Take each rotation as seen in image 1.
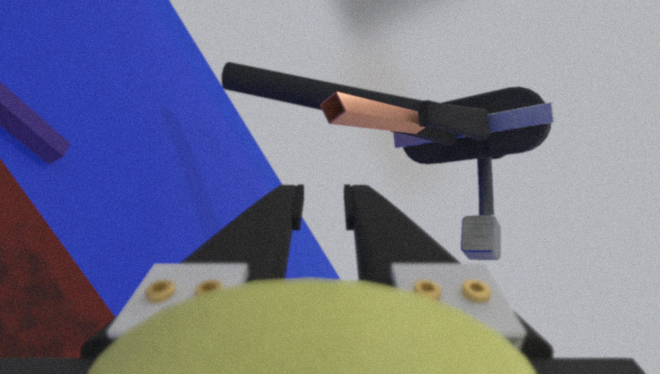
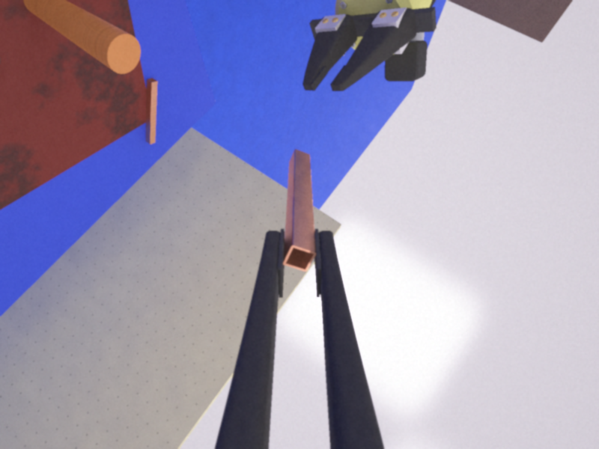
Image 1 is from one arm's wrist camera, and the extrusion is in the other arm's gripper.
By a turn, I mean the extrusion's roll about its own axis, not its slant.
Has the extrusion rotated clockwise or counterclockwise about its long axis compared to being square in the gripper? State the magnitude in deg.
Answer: counterclockwise, 22°

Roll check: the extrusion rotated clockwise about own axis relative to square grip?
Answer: no
